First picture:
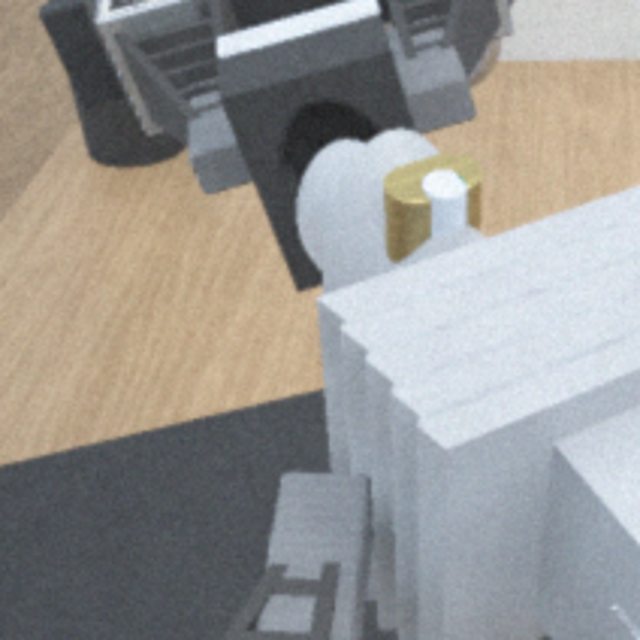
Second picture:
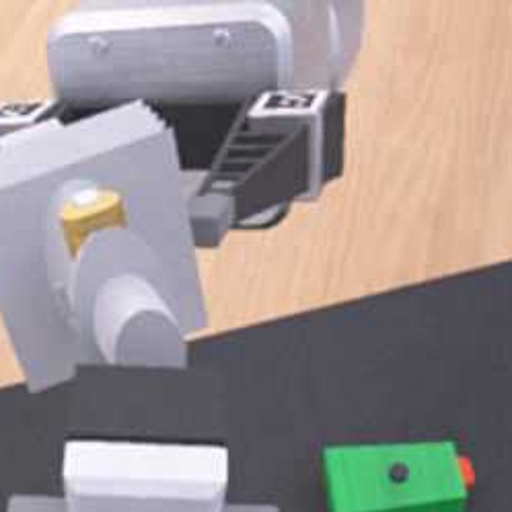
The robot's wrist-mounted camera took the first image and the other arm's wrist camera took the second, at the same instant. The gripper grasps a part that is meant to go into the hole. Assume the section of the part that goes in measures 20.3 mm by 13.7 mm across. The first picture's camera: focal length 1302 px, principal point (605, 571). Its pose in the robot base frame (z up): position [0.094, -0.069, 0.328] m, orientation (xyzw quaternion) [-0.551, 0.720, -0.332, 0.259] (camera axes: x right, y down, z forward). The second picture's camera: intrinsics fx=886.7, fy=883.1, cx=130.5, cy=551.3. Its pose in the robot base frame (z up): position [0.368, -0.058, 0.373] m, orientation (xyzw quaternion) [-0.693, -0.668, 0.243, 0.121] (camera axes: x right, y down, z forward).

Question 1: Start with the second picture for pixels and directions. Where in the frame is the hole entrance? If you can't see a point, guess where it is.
(147, 427)
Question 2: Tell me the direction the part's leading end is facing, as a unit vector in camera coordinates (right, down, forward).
[0.29, 0.64, -0.71]
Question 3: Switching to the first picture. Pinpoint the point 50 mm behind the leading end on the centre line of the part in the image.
(551, 452)
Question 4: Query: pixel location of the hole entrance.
(341, 178)
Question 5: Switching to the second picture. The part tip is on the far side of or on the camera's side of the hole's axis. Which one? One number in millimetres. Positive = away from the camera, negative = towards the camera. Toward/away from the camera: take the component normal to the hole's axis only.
-3
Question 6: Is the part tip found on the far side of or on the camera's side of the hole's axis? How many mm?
camera's side, 3 mm
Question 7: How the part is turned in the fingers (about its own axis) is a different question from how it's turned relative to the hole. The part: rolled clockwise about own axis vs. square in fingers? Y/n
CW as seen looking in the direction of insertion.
yes
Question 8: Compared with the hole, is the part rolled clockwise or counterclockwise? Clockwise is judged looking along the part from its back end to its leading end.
clockwise
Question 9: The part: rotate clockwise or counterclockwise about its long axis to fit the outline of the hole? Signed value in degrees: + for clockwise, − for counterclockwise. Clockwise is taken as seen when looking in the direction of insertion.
-12
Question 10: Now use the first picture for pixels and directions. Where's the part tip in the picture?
(342, 204)
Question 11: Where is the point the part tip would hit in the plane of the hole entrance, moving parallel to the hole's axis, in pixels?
(333, 159)
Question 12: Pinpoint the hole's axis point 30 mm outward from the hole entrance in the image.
(362, 285)
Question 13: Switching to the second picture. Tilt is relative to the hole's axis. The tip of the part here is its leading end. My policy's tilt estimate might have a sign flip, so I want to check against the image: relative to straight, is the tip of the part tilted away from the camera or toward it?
The tip is tilted toward the camera.
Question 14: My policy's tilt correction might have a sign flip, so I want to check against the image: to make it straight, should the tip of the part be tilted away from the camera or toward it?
The tip should be tilted away from the camera.
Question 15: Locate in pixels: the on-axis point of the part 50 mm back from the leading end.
(81, 247)
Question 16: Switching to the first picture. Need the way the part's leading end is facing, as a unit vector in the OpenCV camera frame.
[-0.57, -0.69, 0.45]
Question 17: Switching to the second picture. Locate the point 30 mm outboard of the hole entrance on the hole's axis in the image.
(152, 306)
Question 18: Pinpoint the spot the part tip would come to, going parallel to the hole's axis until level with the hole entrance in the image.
(148, 416)
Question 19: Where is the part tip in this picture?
(151, 357)
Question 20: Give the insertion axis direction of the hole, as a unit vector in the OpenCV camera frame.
[-0.04, 0.85, -0.53]
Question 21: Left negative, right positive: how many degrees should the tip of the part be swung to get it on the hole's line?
-19°
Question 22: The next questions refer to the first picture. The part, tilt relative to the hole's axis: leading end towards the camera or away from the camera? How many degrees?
towards, 14 deg
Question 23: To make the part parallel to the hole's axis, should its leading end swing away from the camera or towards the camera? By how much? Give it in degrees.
away, 14 deg
